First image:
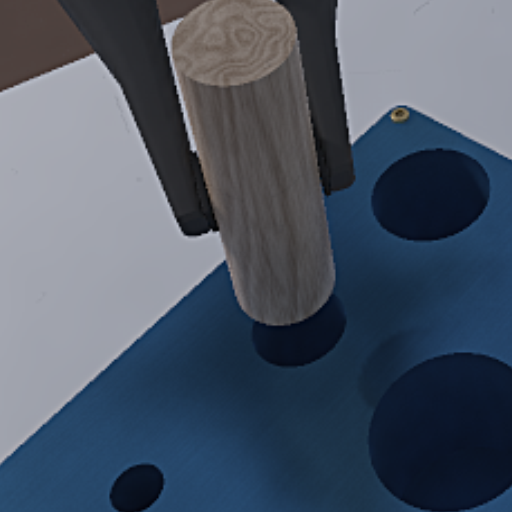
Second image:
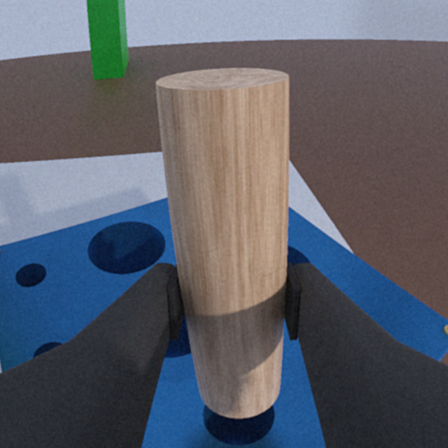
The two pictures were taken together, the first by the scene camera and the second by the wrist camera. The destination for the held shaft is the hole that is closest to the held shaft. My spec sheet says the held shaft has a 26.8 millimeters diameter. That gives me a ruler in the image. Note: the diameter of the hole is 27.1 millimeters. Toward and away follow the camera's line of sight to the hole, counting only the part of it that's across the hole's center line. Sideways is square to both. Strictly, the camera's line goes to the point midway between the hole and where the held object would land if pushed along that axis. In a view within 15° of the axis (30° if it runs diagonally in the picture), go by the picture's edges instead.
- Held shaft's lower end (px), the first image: (285, 280)
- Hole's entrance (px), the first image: (299, 325)
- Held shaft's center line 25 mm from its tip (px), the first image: (274, 229)
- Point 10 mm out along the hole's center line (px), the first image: (293, 304)
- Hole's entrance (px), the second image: (238, 414)
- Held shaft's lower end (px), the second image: (239, 385)
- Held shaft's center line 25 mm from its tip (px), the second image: (236, 340)
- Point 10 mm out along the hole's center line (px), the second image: (239, 405)
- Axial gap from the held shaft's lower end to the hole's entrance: 23.3 mm
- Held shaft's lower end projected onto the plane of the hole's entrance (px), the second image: (238, 410)
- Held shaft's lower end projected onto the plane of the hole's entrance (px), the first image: (300, 331)
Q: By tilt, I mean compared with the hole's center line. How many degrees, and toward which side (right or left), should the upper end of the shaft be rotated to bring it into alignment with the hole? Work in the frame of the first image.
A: 2° to the left
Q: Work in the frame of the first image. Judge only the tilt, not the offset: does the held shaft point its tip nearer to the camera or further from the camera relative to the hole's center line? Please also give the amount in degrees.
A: 8° further
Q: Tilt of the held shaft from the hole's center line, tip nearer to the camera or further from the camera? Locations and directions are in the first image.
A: Further
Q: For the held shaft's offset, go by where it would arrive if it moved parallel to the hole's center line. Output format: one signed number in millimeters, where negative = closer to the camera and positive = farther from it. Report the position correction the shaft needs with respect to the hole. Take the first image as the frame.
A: 2.0
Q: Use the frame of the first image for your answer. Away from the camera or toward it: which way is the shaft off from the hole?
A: toward
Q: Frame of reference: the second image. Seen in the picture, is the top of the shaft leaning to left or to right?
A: left
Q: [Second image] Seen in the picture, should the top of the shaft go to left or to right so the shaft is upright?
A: right
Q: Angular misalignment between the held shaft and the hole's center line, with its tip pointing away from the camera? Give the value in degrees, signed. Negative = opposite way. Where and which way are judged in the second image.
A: -7
